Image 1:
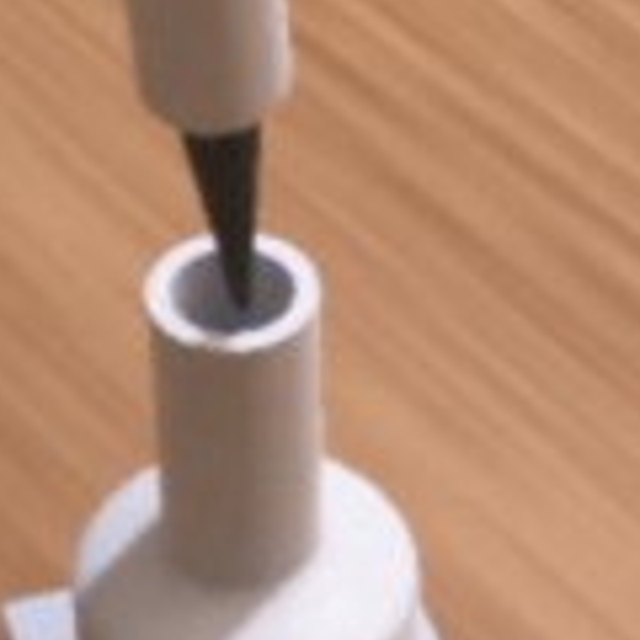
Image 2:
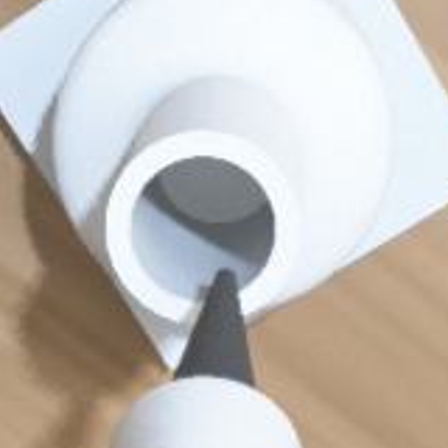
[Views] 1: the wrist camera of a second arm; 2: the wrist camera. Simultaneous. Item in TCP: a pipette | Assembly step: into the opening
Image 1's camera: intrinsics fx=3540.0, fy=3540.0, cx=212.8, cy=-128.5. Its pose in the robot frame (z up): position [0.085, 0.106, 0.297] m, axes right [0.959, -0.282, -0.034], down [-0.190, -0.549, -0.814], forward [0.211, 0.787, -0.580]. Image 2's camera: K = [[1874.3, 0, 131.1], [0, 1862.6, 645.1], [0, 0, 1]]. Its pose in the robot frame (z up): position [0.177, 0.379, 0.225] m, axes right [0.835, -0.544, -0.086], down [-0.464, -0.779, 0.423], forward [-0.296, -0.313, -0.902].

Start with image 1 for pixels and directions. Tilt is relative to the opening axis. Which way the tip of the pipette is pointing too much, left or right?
It points too much to the right.
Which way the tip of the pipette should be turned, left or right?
It should be turned to the left.
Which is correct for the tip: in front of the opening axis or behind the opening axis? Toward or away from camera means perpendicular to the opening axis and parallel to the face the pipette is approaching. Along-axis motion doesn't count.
In front
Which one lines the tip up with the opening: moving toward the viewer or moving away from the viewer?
Away
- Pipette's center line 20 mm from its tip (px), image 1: [225, 168]
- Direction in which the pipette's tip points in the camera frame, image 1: [0.08, 0.71, 0.70]
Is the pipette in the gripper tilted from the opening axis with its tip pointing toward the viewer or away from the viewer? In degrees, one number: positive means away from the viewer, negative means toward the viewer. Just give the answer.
9
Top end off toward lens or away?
toward
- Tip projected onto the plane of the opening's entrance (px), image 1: [243, 318]
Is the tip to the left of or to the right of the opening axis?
Right
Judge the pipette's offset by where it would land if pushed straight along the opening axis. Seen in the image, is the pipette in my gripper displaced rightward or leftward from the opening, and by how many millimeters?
Rightward, 0.9 mm
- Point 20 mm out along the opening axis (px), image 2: [189, 288]
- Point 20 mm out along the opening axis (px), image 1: [225, 131]
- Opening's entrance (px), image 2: [202, 230]
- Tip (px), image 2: [225, 277]
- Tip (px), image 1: [242, 303]
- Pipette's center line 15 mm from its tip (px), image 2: [217, 354]
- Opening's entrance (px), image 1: [232, 290]
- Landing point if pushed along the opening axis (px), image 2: [226, 271]
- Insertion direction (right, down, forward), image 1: [0.03, 0.81, 0.58]
